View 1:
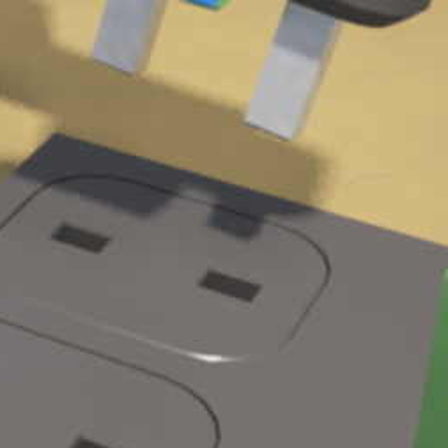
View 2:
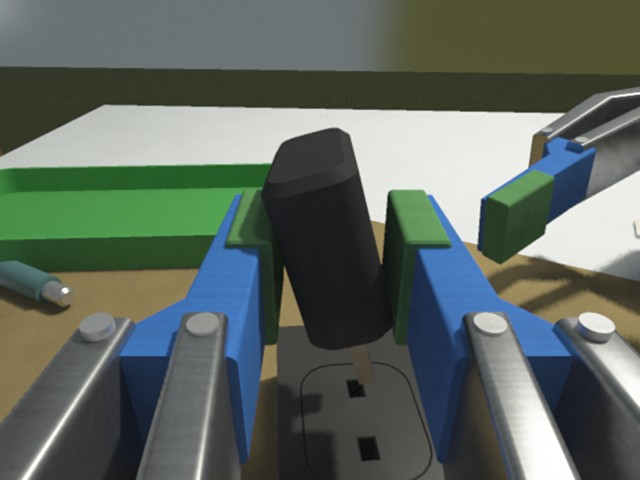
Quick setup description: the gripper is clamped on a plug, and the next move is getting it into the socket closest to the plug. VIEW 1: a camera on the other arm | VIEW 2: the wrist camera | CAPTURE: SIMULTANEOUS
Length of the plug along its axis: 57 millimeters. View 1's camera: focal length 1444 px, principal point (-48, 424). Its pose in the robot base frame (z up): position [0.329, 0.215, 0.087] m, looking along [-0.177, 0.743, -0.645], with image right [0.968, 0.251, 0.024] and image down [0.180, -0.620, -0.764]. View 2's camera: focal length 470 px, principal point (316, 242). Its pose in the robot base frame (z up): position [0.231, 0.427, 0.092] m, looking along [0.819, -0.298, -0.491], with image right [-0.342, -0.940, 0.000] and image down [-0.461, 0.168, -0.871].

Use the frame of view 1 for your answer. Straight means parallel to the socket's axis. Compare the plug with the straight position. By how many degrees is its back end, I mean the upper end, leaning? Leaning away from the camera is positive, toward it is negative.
+12°

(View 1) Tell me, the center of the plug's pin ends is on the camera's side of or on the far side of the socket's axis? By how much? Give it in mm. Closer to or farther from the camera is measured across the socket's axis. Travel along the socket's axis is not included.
0.3 mm to the camera's side

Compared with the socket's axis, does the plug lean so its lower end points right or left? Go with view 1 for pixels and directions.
left

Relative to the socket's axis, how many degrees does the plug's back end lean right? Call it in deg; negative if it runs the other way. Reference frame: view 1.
10

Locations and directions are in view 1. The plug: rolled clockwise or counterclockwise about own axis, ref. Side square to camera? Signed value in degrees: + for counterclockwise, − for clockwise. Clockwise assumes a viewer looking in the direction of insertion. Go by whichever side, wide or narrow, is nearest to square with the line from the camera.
-20

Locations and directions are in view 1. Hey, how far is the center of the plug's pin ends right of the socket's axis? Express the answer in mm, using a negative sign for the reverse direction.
2.0

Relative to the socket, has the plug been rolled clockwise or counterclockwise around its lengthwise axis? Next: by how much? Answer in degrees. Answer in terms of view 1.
5° clockwise

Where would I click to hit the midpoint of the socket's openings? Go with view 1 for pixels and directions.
(154, 259)

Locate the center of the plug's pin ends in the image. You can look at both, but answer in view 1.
(192, 98)

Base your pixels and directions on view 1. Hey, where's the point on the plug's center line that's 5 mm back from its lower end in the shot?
(205, 59)

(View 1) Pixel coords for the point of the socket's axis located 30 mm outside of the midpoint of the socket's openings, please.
(182, 54)

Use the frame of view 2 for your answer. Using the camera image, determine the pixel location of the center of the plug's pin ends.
(363, 348)

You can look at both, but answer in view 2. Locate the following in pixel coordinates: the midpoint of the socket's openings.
(361, 416)

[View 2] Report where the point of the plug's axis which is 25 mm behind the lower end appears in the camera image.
(341, 271)

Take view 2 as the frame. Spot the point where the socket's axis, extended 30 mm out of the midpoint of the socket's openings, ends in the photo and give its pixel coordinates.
(366, 338)

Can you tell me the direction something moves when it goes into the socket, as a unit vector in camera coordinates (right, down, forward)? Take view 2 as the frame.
[0.00, 0.87, 0.49]

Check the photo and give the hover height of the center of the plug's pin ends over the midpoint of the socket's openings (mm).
24.5

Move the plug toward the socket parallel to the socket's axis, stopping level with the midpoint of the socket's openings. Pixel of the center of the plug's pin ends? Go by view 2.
(359, 410)

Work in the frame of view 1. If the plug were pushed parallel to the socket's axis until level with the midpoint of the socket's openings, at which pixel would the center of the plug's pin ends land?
(169, 262)
